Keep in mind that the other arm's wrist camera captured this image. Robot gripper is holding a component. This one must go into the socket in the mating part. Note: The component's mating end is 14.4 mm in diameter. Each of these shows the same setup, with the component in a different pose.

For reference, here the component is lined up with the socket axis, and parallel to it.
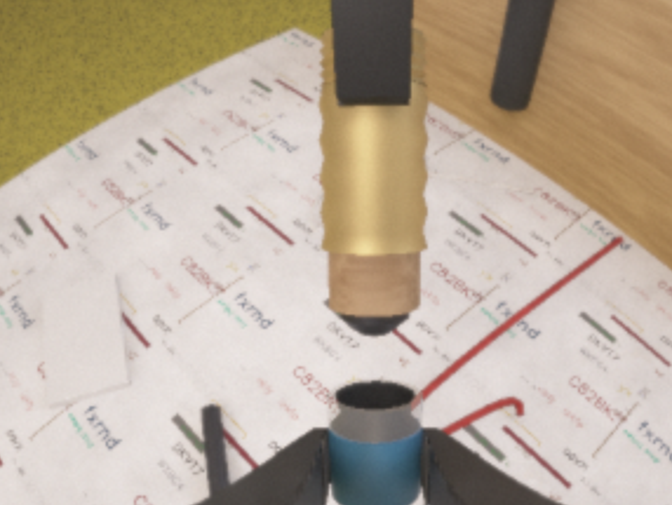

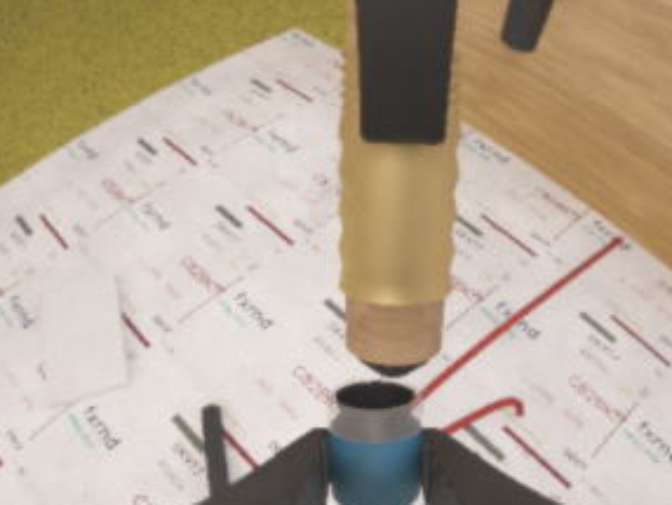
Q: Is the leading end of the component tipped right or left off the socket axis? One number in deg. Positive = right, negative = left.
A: -1
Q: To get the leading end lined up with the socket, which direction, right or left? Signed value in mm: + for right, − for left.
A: -3.7
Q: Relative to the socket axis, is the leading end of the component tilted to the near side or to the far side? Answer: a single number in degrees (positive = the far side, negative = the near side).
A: 7
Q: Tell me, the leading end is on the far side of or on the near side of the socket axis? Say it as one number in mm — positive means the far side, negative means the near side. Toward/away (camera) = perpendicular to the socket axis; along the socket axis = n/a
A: -8.0
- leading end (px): [393, 370]
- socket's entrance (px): [374, 394]

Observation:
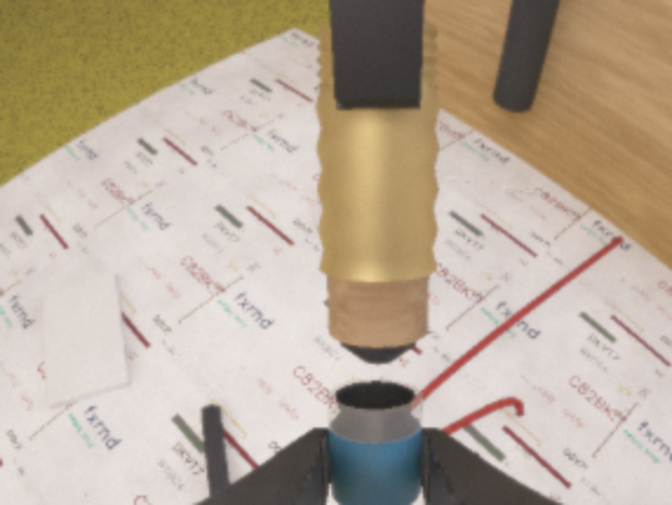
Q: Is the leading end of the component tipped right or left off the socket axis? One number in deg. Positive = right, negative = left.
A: 0
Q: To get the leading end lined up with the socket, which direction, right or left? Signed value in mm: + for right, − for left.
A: -0.7
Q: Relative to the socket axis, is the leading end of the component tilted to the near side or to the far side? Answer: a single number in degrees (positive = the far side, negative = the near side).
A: 4
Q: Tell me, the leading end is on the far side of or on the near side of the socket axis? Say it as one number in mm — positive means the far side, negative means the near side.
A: -11.4
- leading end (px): [378, 358]
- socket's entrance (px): [374, 394]

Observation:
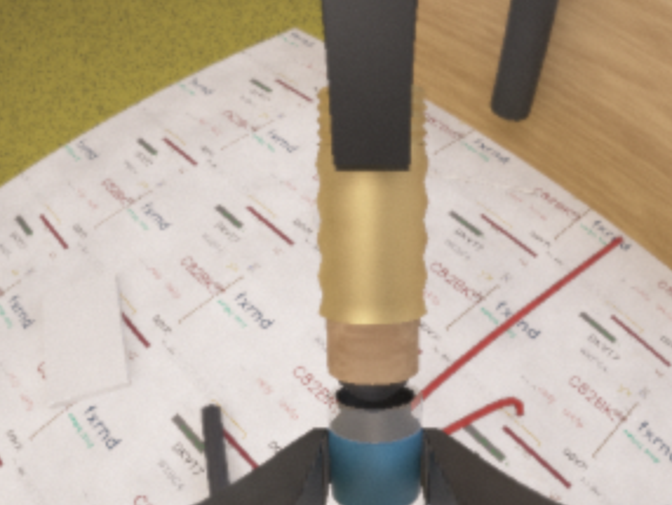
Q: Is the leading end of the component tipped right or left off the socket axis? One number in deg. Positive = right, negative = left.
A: 0
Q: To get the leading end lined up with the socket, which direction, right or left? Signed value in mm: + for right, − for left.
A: 0.3
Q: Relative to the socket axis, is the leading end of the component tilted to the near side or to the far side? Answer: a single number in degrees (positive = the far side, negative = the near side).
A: 0
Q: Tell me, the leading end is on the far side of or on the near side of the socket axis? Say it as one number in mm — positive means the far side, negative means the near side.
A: -4.9
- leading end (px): [373, 395]
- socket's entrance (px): [374, 394]

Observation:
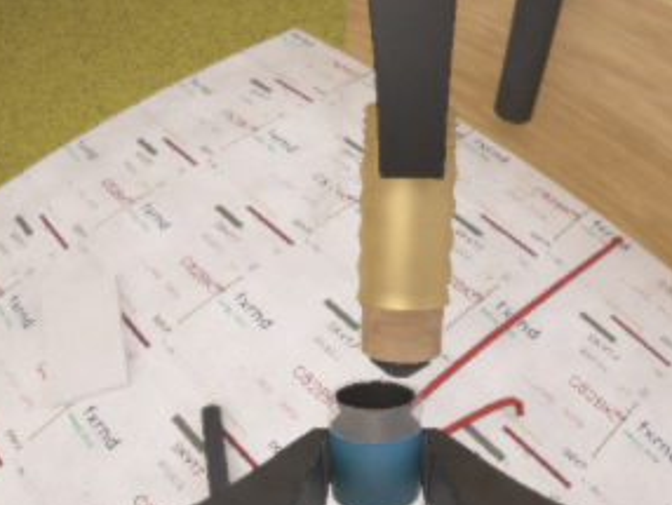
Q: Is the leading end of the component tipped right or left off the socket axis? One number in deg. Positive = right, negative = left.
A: -2
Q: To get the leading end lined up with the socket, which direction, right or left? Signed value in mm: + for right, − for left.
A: -5.5
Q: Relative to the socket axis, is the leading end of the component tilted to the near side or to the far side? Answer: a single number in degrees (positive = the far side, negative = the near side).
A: 0
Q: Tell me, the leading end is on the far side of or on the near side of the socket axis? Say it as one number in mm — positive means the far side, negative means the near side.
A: 12.8
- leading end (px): [399, 373]
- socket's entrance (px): [374, 394]
